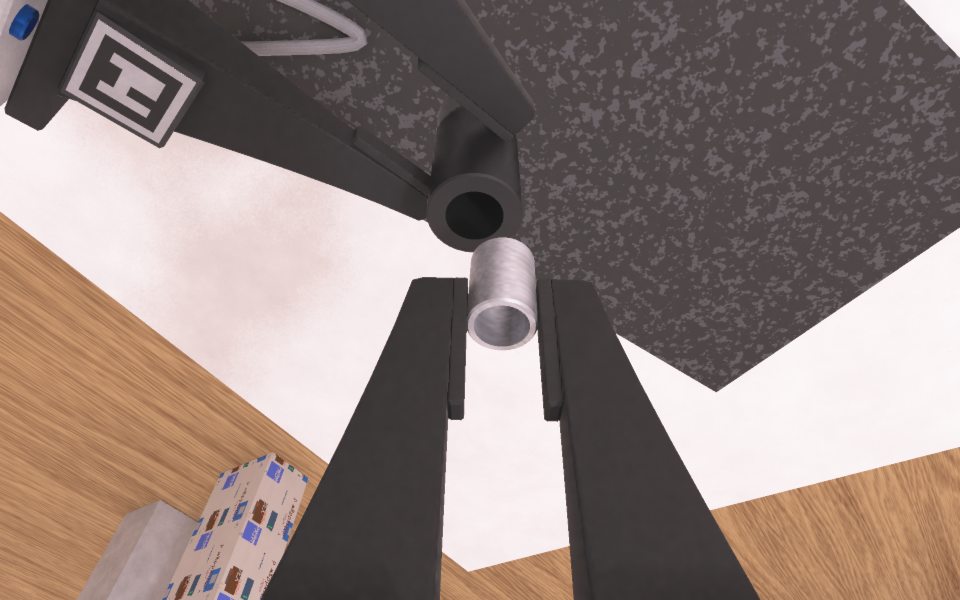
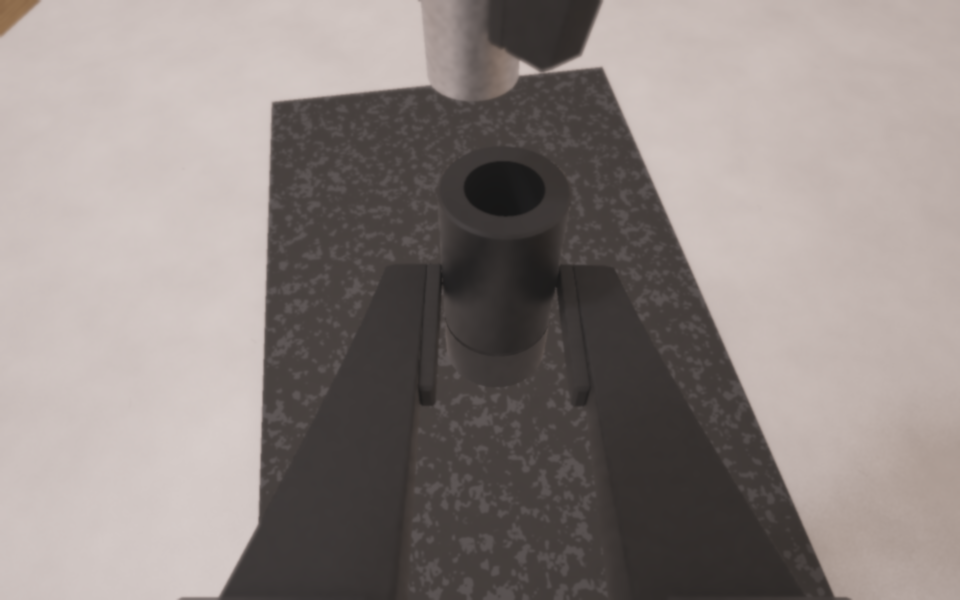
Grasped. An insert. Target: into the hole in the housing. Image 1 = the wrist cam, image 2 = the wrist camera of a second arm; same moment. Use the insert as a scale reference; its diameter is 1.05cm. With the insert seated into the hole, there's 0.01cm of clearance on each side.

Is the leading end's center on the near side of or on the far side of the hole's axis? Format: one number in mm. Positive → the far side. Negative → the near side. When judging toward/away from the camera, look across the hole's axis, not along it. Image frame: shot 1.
-1.1
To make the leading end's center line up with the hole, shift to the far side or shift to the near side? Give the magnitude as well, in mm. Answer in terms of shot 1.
far side, 1.1 mm
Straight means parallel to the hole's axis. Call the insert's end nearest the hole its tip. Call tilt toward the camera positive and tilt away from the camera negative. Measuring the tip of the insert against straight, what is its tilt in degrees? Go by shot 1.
-3°
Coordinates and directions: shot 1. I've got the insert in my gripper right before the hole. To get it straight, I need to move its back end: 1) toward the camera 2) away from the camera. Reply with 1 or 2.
2
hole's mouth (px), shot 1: (474, 216)
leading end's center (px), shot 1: (502, 263)
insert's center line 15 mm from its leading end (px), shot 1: (501, 325)
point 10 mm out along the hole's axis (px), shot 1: (473, 250)
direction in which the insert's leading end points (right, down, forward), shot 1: [0.04, -0.65, 0.76]
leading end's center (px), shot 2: (473, 71)
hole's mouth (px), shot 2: (504, 187)
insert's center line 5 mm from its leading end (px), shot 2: (472, 30)
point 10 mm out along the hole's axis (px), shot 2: (508, 123)
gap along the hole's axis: 15.0 mm
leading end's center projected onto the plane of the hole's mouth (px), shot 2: (472, 173)
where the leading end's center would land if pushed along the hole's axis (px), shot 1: (500, 211)
